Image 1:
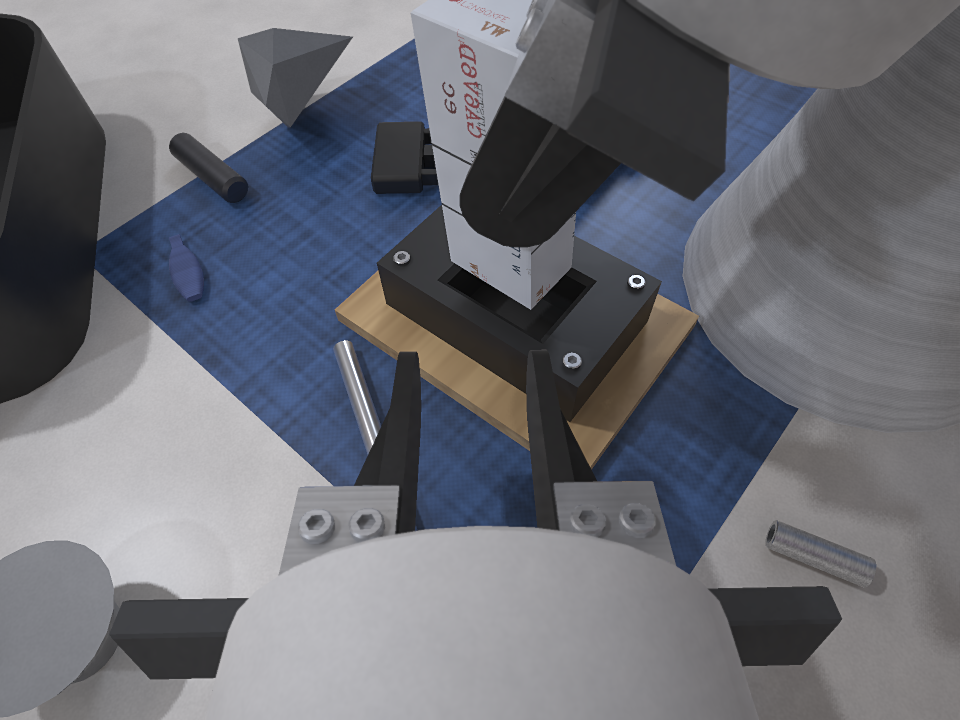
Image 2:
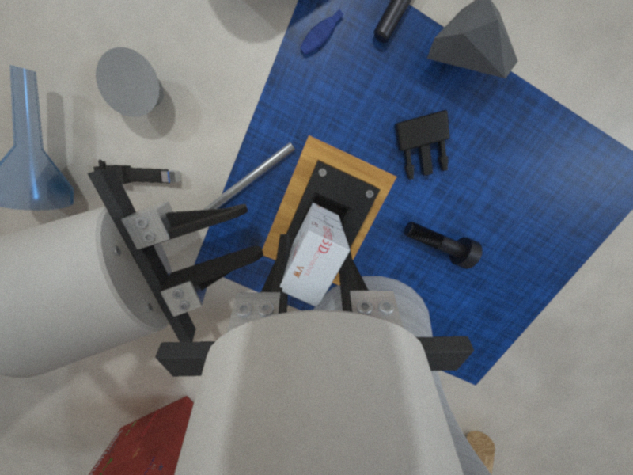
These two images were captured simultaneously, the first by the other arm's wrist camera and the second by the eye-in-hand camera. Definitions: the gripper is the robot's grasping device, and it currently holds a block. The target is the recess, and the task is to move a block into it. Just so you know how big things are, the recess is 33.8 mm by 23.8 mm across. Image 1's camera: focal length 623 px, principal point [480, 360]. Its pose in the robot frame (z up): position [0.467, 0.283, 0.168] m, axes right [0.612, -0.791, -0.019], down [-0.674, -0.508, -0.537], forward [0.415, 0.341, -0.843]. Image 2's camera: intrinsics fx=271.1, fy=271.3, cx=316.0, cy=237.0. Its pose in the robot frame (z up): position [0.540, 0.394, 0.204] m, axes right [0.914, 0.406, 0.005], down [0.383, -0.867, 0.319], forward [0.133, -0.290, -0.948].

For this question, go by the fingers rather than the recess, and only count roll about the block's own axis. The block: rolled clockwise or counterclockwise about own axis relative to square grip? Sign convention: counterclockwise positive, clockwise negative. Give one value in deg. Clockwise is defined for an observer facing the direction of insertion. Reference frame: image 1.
-27
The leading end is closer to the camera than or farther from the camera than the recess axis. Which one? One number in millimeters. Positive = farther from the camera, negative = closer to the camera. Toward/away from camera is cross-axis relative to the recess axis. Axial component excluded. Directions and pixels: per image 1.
-3.8
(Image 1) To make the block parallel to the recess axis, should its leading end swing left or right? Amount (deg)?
3° left
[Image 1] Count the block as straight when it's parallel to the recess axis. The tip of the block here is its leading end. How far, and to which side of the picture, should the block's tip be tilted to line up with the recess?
3° to the left
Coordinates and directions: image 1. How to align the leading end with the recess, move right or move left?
right
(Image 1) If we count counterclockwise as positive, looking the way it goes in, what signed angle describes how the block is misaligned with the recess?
-2°
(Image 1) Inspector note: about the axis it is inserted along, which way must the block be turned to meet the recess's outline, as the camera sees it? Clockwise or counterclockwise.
counterclockwise
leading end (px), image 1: [510, 265]
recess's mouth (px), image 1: [516, 280]
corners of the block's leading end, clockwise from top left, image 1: [451, 261], [492, 223], [571, 268], [530, 310]
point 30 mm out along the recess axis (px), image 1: [520, 204]
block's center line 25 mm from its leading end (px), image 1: [507, 196]
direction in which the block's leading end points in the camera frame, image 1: [0.07, 0.53, 0.84]
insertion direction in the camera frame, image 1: [0.02, 0.54, 0.84]
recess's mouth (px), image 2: [321, 225]
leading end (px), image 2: [315, 228]
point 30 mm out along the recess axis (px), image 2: [323, 239]
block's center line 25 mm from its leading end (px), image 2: [315, 239]
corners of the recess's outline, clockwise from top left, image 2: [315, 195], [348, 210], [327, 253], [296, 240]
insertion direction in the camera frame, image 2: [0.00, -0.32, 0.95]
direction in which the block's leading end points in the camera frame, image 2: [0.01, -0.27, 0.96]
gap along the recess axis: 11.2 mm
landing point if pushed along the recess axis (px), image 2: [315, 223]
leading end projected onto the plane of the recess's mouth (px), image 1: [509, 290]
